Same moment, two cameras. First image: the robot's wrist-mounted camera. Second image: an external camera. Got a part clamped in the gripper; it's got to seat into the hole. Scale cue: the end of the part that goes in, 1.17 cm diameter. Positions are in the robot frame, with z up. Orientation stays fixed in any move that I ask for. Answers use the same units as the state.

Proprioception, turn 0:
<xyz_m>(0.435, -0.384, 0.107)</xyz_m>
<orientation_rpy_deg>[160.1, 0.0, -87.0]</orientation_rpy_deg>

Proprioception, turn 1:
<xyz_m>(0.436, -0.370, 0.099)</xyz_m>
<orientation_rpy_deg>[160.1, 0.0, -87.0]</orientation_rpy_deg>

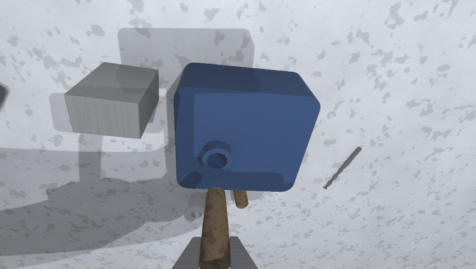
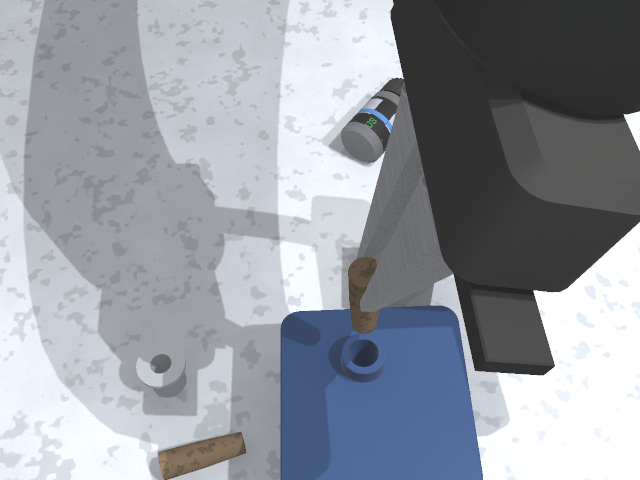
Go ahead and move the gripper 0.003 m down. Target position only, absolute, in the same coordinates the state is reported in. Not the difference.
(0.436, -0.370, 0.096)
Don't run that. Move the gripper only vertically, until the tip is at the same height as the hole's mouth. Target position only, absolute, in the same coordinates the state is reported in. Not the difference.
(0.436, -0.370, 0.074)
